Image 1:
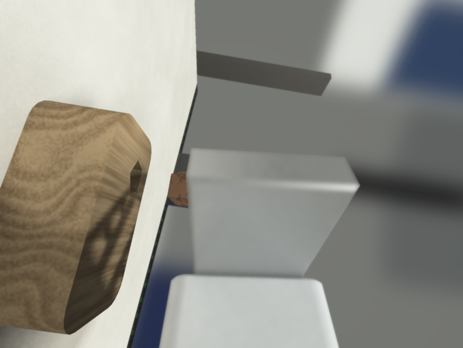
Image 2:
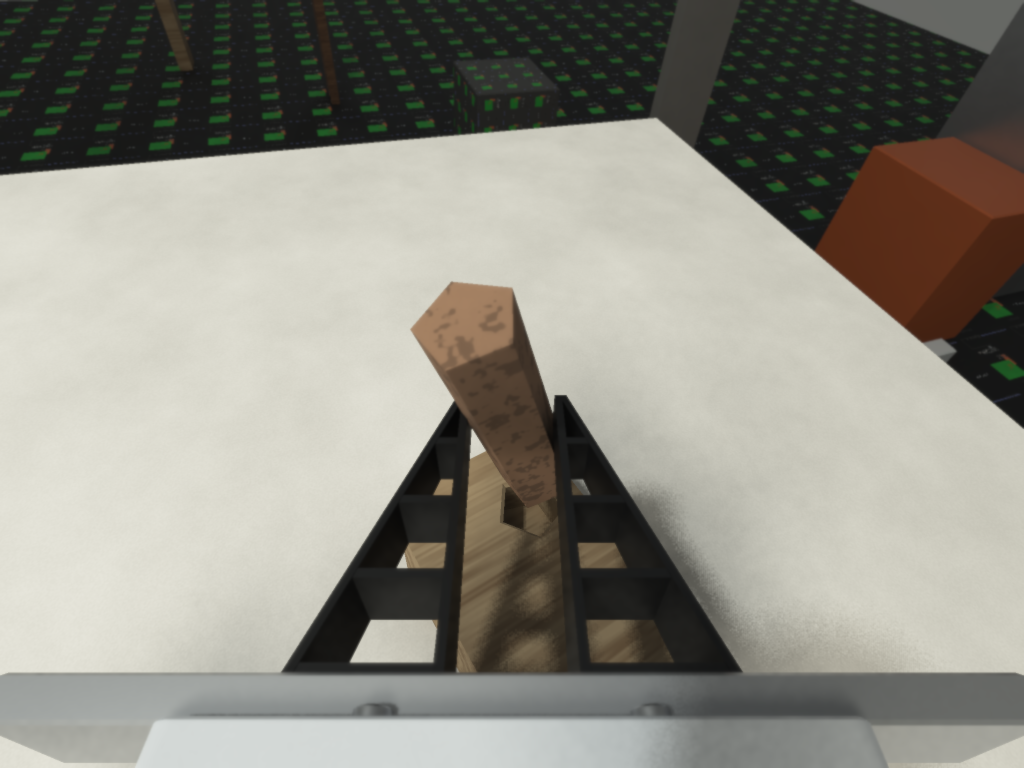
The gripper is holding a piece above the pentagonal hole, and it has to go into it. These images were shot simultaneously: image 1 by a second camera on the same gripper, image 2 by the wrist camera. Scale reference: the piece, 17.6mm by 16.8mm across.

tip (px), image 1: (176, 187)
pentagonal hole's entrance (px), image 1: (137, 177)
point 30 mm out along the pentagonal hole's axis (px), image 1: (195, 186)
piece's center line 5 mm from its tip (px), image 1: (185, 188)
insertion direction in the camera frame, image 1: [-0.99, -0.15, -0.03]
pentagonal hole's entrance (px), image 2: (531, 504)
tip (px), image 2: (537, 473)
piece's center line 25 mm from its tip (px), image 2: (517, 432)
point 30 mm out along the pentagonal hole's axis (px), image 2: (541, 445)
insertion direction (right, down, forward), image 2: [-0.06, 0.67, 0.74]
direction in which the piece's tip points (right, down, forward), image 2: [0.21, 0.52, 0.83]
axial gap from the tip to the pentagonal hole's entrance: 20.8 mm
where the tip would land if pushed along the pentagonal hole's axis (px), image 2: (530, 513)
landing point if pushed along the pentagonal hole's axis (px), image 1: (135, 180)
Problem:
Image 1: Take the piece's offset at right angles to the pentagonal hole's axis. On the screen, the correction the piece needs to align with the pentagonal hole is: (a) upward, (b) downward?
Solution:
(a) upward
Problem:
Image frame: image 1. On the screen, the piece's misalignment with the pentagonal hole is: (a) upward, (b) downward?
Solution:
(b) downward
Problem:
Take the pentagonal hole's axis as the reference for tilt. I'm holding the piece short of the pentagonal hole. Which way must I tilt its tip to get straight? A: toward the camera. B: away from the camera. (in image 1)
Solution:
A
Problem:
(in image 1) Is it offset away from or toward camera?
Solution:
Toward
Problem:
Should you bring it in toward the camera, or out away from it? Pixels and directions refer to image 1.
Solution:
Out away from it
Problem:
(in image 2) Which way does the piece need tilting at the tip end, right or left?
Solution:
Left
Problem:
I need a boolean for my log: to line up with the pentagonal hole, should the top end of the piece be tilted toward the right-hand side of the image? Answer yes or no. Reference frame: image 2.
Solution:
yes
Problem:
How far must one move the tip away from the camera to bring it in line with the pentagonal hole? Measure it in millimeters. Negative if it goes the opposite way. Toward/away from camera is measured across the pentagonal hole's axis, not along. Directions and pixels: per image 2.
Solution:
+2.6
